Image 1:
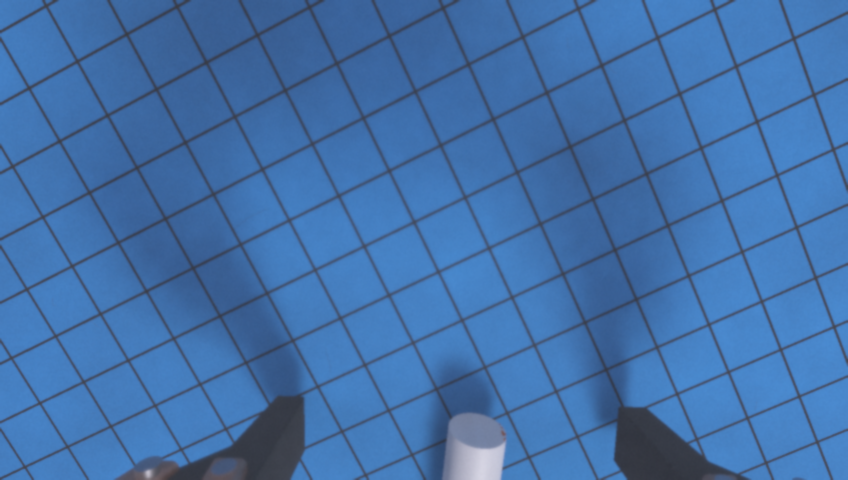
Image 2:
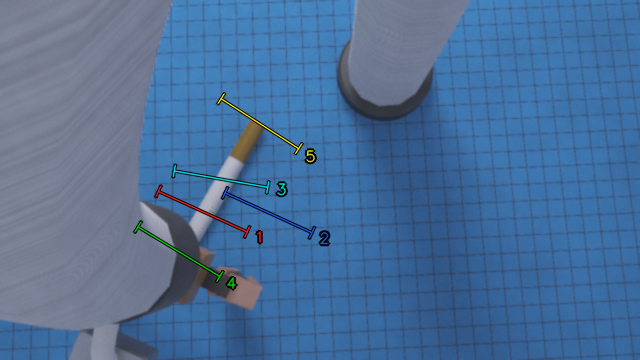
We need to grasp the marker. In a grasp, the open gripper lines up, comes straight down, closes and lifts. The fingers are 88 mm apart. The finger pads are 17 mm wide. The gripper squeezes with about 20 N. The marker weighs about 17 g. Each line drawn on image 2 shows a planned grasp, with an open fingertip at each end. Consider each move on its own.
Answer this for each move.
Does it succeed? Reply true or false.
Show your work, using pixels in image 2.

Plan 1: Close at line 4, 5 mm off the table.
Open fingertips: [137, 226] and [219, 276]
Way in: clear.
The fingers overlap it by 11 mm from their tips.
Width at the pads: 15 mm
Once gripped, the pads press on it head-on.
Weight: about 17 g
Center of mass: [220, 188], 67 mm horizontally from the middle of where it's gripped
The pads can hold that.
Answer: true

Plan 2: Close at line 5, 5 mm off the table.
Open fingertips: [221, 98] and [298, 148]
Way in: clear.
The fingers overlap it by 11 mm from their tips.
Width at the pads: 16 mm
Once gripped, the pads press on it head-on.
Weight: about 17 g
Center of mass: [220, 188], 68 mm horizontally from the middle of where it's gripped
The pads can hold that.
Answer: true

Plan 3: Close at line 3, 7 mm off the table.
Open fingertips: [174, 170] and [267, 187]
Way in: clear.
The fingers overlap it by 10 mm from their tips.
Width at the pads: 20 mm
Once gripped, the pads press on it head-on.
Weight: about 17 g
Center of mass: [220, 188], 9 mm horizontally from the middle of where it's gripped
The pads can hold that.
Answer: true
